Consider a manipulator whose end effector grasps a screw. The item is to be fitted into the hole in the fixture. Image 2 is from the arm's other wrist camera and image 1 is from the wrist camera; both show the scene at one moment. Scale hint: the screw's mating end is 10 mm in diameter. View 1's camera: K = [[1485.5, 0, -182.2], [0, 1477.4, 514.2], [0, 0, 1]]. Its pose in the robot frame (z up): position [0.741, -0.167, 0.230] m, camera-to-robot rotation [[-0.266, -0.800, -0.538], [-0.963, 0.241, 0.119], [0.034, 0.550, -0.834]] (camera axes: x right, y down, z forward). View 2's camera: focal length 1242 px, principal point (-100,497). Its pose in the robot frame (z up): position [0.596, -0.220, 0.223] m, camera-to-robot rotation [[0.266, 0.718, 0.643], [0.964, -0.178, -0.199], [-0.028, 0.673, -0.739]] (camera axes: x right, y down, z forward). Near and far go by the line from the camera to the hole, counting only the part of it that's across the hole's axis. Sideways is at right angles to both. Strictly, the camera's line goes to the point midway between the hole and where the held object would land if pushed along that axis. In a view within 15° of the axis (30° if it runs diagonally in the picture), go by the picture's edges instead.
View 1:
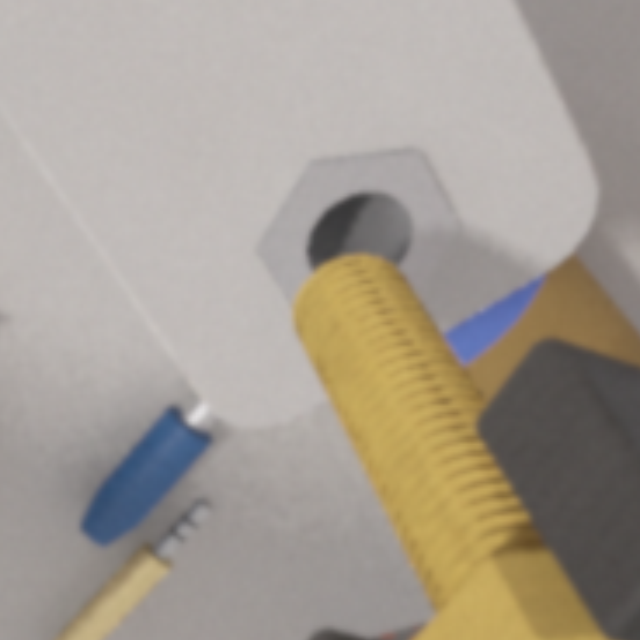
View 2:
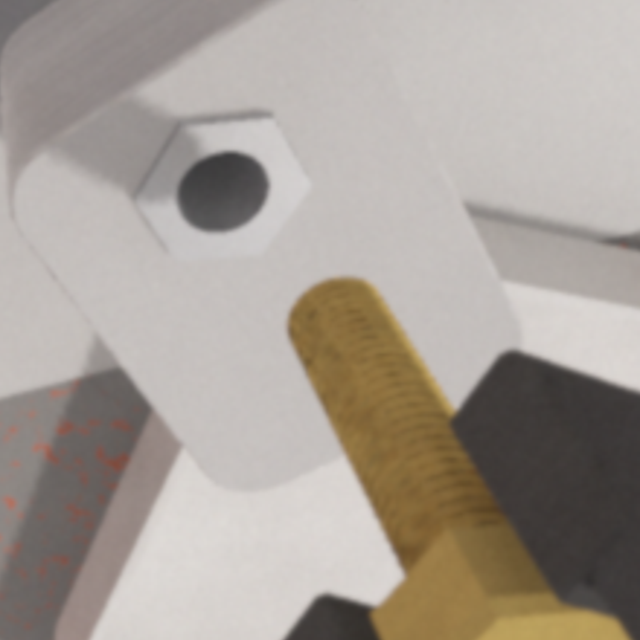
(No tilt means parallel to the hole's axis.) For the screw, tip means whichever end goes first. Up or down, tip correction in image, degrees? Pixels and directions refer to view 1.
Down 4°
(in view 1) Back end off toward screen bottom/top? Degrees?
Toward screen bottom, 4°
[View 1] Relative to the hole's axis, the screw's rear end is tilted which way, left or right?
Left
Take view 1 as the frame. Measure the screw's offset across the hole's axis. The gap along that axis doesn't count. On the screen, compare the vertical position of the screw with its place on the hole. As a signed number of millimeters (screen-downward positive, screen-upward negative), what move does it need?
+3 mm
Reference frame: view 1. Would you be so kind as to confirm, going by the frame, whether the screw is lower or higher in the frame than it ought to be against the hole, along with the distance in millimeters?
Higher, 3 mm
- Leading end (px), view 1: (348,303)
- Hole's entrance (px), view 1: (359,241)
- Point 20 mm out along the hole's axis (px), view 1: (438,333)
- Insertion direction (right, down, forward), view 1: [-0.03, -0.55, 0.83]
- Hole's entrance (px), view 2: (222,193)
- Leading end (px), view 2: (333,317)
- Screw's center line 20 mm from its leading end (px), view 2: (396,429)
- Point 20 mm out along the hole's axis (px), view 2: (255,291)
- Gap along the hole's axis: 20 mm
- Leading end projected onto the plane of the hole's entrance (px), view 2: (293,217)
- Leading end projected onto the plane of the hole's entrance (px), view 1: (279,214)
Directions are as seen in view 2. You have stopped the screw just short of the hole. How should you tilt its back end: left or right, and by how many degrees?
Left, 4°
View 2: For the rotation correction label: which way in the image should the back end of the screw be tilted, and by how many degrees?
Left, 4°
